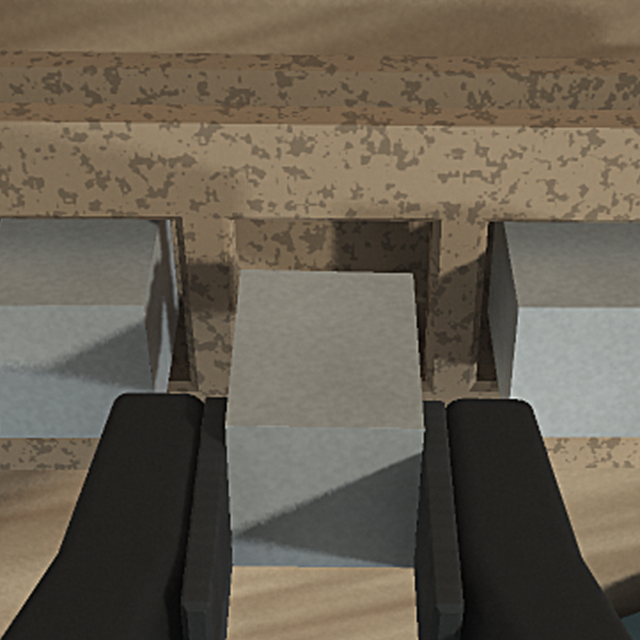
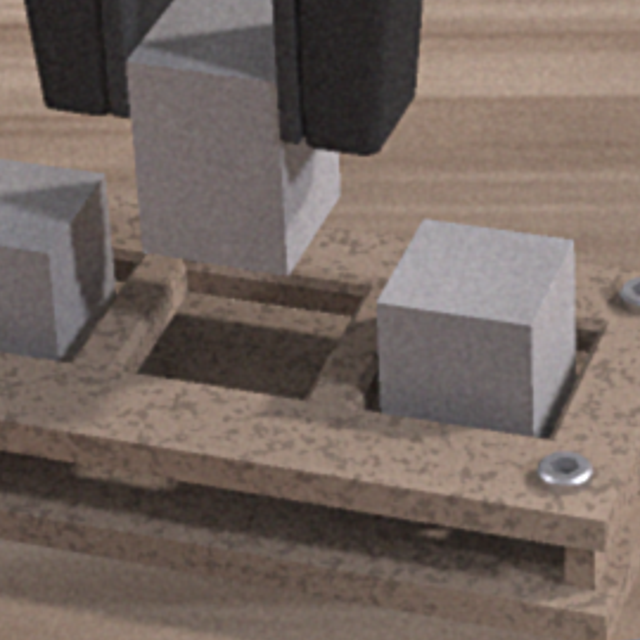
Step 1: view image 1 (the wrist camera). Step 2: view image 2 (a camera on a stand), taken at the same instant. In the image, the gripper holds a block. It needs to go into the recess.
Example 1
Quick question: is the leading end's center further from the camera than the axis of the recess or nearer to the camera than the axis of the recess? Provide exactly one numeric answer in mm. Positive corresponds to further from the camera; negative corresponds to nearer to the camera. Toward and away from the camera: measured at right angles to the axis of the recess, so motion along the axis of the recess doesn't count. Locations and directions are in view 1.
-3.5
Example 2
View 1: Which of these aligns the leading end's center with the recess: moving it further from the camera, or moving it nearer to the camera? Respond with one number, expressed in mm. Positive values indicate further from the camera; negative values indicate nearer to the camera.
3.5
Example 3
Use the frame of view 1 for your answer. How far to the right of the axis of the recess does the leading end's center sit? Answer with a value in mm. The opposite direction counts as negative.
-0.7
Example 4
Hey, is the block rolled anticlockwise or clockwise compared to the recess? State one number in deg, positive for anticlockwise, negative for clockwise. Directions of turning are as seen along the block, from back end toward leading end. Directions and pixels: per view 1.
-1
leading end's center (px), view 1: (326, 341)
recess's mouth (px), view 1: (333, 309)
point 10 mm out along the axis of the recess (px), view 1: (333, 366)
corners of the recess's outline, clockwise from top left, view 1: (231, 224), (433, 225), (425, 385), (242, 385)
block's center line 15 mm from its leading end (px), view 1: (325, 440)
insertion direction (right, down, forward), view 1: [-0.04, -0.67, 0.74]
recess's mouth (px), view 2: (242, 327)
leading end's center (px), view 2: (242, 223)
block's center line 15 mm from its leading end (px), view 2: (234, 100)
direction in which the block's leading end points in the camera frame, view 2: [0.06, 0.86, 0.50]
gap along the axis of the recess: 10.6 mm
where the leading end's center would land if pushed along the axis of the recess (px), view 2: (248, 308)
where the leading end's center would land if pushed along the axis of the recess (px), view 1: (327, 281)
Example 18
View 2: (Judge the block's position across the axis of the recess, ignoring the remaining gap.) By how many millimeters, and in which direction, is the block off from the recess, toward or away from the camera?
3.5 mm away from the camera
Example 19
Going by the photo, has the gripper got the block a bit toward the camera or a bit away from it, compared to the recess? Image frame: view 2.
A bit away from the camera, 3.5 mm.
